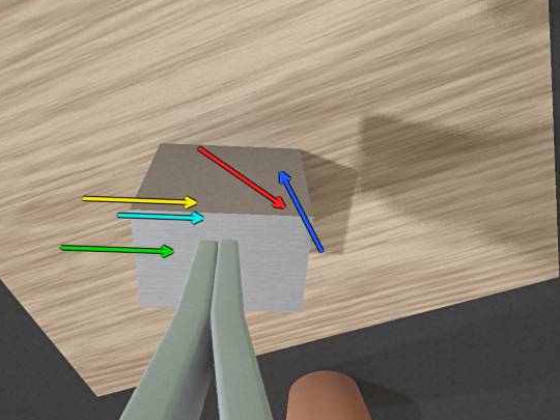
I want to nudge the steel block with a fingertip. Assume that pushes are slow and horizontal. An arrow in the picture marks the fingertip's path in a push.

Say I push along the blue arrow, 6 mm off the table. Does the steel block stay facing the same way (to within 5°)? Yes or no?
No
